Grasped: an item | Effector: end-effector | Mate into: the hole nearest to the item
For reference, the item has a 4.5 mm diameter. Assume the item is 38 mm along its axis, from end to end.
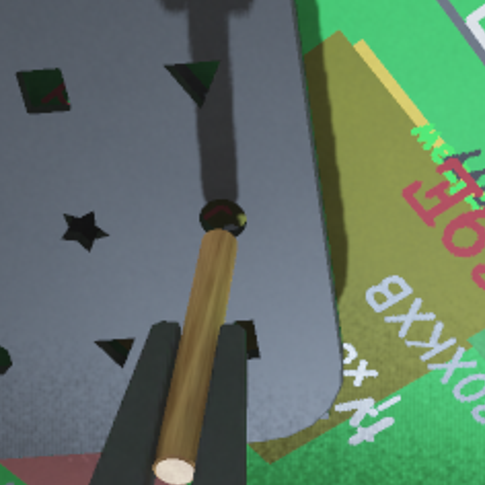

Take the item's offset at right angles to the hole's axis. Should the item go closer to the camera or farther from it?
Closer
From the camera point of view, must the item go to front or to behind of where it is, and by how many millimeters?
To front, 1.4 mm
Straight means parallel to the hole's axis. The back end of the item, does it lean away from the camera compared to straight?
Yes
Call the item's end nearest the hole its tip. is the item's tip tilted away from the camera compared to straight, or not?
no
